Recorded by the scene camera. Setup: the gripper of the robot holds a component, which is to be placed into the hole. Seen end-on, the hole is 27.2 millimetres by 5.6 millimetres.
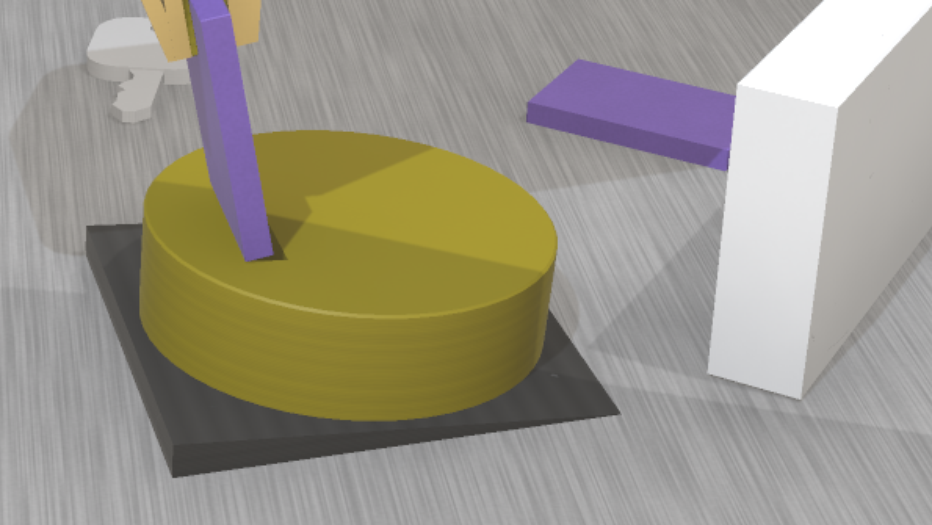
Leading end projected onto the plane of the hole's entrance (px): (240, 227)
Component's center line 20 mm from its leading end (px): (222, 119)

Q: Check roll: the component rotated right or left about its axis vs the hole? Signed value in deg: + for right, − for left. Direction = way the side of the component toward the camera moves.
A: 0

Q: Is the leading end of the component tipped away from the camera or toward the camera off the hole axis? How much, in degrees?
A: Away, 8°

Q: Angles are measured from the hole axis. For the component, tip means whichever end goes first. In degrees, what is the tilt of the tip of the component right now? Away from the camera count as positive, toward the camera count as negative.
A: +8°
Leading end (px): (241, 218)
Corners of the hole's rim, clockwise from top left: (219, 189), (250, 188), (287, 259), (255, 261)
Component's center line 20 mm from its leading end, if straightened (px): (248, 111)
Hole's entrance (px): (252, 224)

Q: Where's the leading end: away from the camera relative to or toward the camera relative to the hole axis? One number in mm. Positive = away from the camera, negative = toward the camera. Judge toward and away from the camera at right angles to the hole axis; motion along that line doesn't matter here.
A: -2

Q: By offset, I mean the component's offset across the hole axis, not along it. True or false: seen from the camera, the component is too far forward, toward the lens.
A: True
